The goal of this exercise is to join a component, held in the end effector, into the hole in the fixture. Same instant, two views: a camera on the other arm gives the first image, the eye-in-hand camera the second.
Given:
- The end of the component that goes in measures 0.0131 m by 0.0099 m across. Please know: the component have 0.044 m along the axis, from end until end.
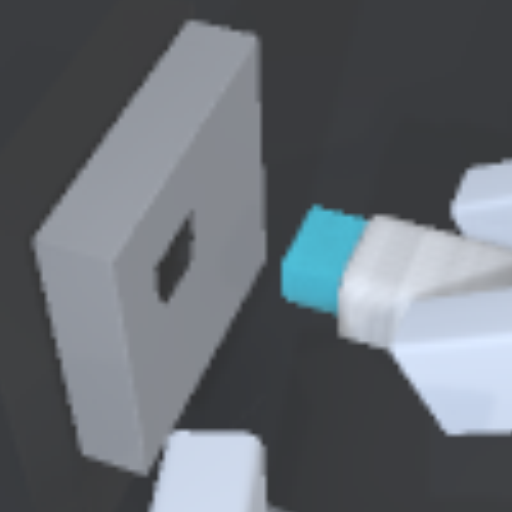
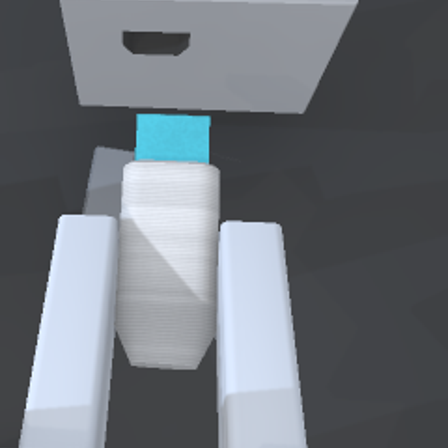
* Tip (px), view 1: [296, 257]
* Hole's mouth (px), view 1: [175, 262]
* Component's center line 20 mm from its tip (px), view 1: [423, 292]
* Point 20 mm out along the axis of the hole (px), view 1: [295, 296]
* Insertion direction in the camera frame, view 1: [-0.93, -0.27, 0.26]
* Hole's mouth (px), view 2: [155, 43]
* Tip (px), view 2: [173, 124]
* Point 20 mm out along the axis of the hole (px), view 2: [151, 137]
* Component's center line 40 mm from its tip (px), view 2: [164, 340]
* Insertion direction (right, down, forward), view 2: [0.07, -0.94, 0.33]
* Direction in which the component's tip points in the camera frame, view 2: [0.08, -0.94, 0.33]
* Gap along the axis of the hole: 18.7 mm
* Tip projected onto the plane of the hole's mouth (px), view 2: [176, 35]
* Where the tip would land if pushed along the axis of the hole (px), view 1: [184, 226]

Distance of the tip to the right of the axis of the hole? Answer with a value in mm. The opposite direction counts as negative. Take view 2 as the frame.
4.0

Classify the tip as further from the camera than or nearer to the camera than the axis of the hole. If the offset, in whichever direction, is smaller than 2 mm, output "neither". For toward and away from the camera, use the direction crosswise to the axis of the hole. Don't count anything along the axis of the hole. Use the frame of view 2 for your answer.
Nearer

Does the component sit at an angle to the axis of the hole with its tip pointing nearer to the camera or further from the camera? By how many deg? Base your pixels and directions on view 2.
0.0°

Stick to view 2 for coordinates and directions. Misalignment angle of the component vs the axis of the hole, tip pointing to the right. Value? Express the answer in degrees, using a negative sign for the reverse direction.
0.2
